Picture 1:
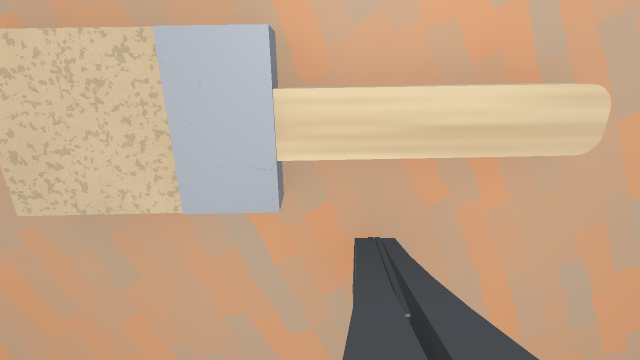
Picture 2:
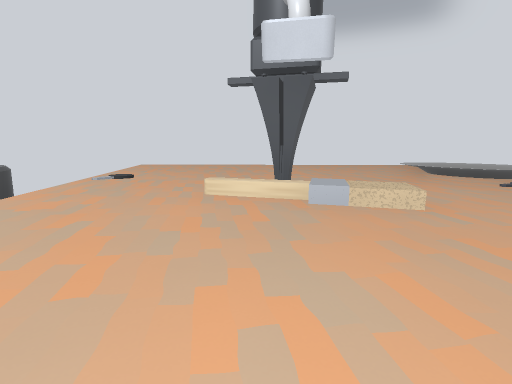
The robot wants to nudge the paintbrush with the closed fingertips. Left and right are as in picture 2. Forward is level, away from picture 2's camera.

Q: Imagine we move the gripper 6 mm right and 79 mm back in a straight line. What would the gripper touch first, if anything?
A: The paintbrush
